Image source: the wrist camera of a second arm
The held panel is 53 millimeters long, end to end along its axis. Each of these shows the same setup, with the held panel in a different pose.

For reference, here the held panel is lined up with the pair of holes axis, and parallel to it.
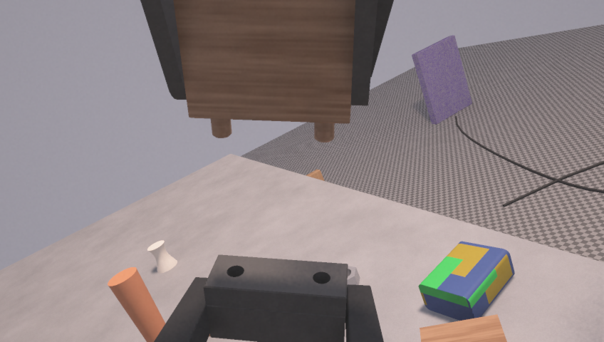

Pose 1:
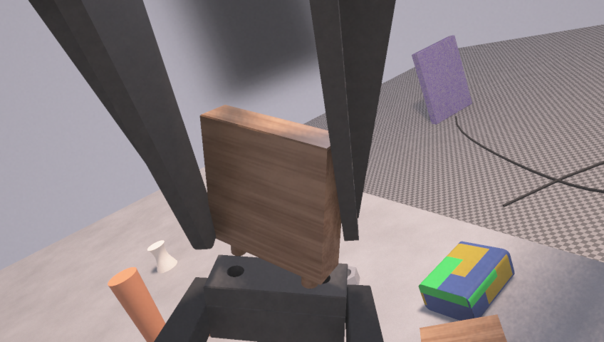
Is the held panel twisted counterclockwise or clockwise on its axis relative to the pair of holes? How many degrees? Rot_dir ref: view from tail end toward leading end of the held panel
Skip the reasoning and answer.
Clockwise, 25 degrees
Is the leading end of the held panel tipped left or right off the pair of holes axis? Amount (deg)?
Left, 1 degree
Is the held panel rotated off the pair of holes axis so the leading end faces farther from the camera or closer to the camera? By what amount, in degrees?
Farther, 1 degree
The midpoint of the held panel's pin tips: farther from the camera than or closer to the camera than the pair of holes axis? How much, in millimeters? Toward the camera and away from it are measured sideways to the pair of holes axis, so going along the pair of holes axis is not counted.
Farther, 2.2 mm
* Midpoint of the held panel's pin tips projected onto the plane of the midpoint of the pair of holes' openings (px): (272, 270)
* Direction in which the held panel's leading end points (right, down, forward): [-0.02, 0.88, 0.47]
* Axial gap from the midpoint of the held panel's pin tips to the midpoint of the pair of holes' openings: 1.4 mm

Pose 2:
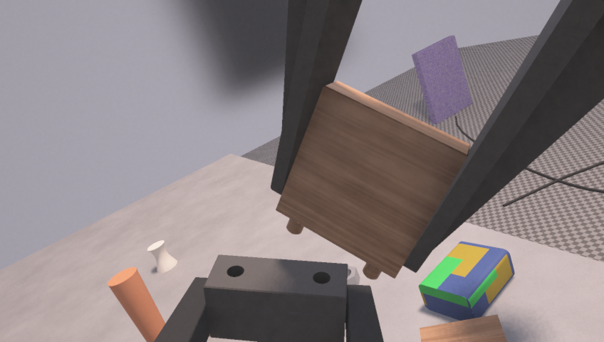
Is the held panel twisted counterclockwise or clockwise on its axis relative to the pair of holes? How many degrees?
Clockwise, 18 degrees
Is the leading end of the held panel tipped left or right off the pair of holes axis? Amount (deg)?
Left, 20 degrees
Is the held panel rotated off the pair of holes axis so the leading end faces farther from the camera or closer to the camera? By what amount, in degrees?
Farther, 1 degree
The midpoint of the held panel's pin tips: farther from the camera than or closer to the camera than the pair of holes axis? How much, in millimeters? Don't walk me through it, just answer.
Farther, 3.4 mm
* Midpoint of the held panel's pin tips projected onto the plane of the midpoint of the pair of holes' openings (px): (330, 267)
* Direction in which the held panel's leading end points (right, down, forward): [-0.33, 0.83, 0.45]
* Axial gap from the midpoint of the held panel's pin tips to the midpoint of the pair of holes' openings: 6.7 mm

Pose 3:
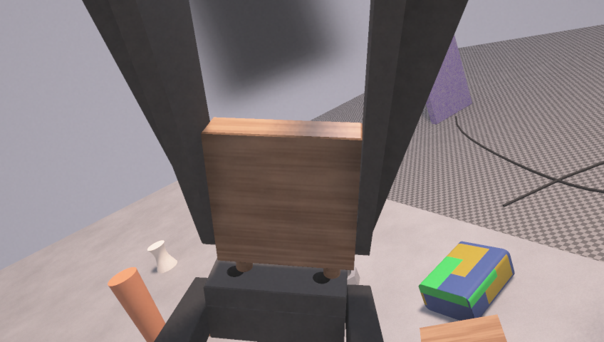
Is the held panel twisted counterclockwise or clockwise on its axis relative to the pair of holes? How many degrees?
0 degrees
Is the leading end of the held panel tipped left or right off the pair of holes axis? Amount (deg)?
0 degrees
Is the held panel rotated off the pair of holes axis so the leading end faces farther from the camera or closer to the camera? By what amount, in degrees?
Farther, 2 degrees
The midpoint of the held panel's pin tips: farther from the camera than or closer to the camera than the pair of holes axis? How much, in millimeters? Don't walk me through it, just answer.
Closer, 0.5 mm
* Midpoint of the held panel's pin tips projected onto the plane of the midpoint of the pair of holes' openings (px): (287, 274)
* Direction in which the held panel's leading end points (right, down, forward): [0.01, 0.87, 0.49]
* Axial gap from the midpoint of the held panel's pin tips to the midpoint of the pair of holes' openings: 1.7 mm

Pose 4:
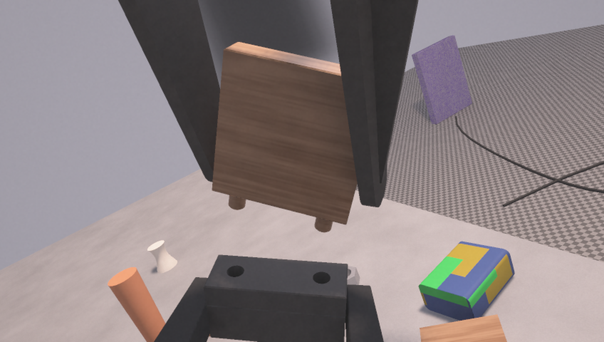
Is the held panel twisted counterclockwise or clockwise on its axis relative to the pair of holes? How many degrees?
Clockwise, 5 degrees
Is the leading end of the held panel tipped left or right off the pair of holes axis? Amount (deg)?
Left, 10 degrees
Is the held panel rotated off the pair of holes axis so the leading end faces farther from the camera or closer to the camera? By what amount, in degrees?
Farther, 1 degree
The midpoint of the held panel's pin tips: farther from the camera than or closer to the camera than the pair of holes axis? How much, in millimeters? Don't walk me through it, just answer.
Farther, 6.1 mm
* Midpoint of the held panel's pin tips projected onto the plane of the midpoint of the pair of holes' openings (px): (280, 262)
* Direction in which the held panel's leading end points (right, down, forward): [-0.17, 0.87, 0.46]
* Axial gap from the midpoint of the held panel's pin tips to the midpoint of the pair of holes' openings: 19.1 mm

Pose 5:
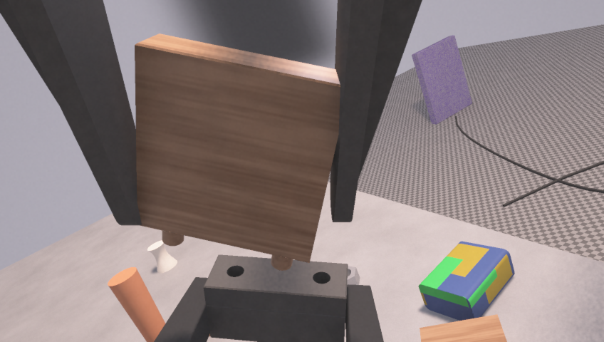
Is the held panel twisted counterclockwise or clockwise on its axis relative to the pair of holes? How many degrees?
Clockwise, 1 degree
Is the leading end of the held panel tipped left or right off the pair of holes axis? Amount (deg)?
Left, 10 degrees
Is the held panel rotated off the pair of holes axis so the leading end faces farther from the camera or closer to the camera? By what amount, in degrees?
Farther, 3 degrees
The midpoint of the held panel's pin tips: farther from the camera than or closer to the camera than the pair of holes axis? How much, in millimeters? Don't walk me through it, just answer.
Closer, 20.6 mm
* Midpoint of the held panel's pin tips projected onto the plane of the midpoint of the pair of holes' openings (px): (234, 325)
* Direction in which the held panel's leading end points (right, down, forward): [-0.17, 0.87, 0.47]
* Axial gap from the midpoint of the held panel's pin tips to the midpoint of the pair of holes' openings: 26.6 mm

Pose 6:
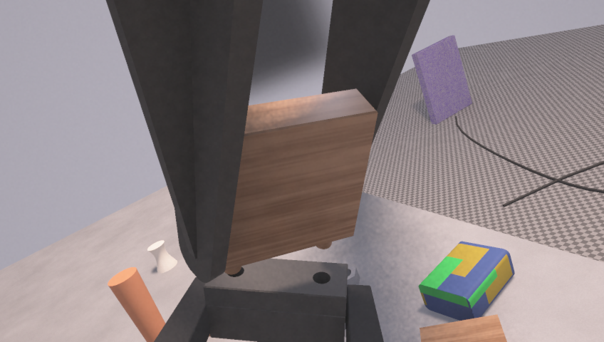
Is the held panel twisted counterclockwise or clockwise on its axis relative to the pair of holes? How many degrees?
Counterclockwise, 28 degrees
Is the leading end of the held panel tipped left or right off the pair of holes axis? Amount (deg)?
Left, 2 degrees
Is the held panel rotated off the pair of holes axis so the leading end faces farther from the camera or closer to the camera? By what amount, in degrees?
Farther, 14 degrees
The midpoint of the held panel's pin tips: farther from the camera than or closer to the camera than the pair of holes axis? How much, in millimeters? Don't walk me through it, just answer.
Closer, 7.4 mm
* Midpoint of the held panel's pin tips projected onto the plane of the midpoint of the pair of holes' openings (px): (280, 289)
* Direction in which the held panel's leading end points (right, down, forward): [-0.05, 0.75, 0.65]
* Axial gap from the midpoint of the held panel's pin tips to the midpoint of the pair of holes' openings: 13.9 mm

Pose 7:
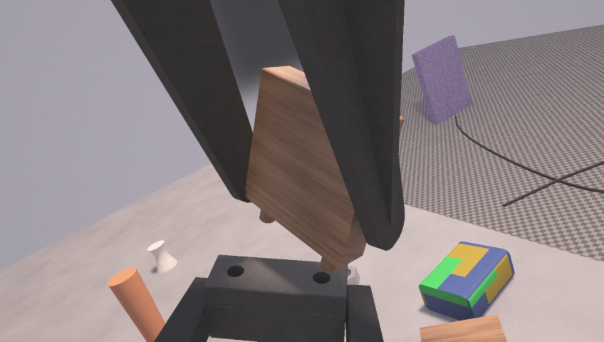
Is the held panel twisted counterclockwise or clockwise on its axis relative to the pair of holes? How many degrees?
Clockwise, 39 degrees
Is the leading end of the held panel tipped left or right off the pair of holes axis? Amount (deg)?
Left, 10 degrees
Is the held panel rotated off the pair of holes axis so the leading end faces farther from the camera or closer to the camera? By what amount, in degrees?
Farther, 1 degree
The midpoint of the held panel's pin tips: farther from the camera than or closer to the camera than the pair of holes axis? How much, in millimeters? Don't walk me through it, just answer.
Farther, 1.5 mm
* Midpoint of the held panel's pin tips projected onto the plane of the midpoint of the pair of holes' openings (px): (296, 270)
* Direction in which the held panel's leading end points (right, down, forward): [-0.18, 0.87, 0.46]
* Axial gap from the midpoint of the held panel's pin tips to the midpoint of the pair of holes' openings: 12.0 mm
